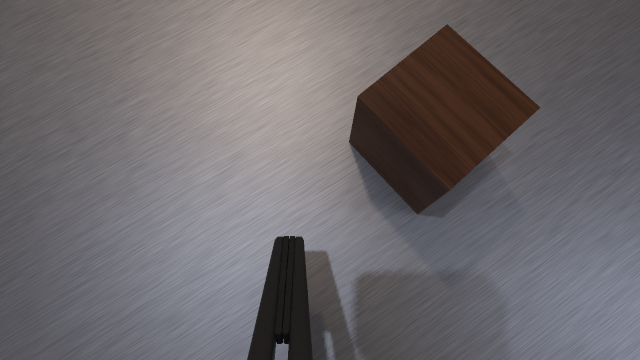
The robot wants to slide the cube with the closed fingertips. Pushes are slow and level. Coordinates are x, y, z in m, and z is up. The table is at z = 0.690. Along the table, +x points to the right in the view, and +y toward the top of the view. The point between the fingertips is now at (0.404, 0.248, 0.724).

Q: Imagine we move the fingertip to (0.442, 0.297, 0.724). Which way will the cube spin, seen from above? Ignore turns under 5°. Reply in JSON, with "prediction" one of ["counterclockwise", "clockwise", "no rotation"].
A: {"prediction": "clockwise"}

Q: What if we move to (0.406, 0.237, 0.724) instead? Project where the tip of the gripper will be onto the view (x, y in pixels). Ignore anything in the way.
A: (296, 275)

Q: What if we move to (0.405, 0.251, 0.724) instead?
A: (293, 232)

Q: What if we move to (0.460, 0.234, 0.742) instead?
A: (490, 284)

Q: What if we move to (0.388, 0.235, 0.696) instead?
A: (253, 282)
